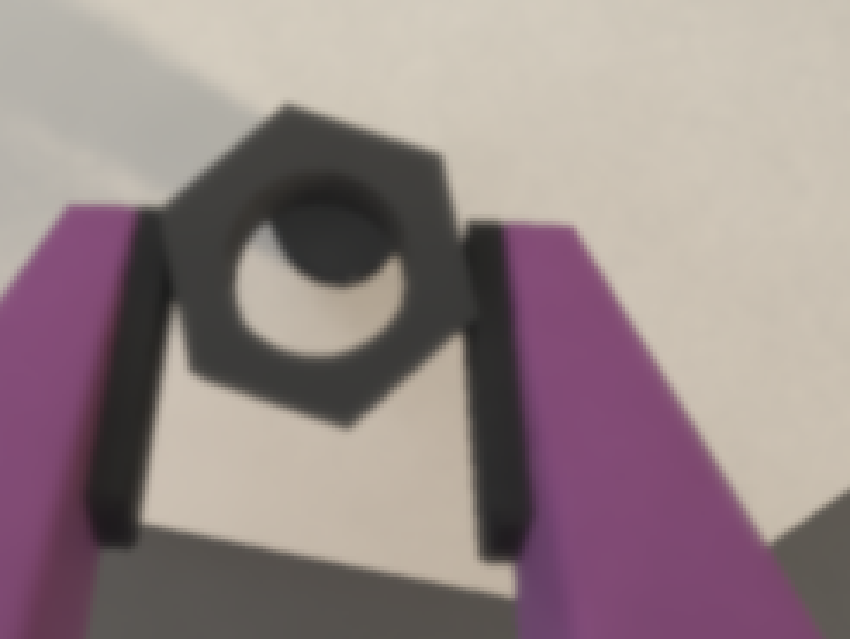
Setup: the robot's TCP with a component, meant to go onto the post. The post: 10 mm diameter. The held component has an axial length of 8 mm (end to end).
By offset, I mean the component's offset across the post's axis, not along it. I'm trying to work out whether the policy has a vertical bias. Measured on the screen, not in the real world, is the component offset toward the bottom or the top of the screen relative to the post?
Bottom
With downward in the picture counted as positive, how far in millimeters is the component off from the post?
+5.3 mm
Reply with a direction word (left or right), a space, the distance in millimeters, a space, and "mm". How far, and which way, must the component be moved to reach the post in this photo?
right 1.4 mm
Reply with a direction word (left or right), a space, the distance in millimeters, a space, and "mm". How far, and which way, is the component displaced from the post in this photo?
left 1.4 mm
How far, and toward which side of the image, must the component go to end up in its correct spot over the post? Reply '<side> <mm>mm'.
right 1.4mm
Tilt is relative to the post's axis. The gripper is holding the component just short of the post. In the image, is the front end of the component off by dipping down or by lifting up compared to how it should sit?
down
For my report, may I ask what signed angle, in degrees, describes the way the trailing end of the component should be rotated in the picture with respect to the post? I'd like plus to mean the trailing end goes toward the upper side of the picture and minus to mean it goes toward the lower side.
-7°
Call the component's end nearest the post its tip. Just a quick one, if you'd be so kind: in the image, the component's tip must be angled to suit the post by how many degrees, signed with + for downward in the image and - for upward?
-7°
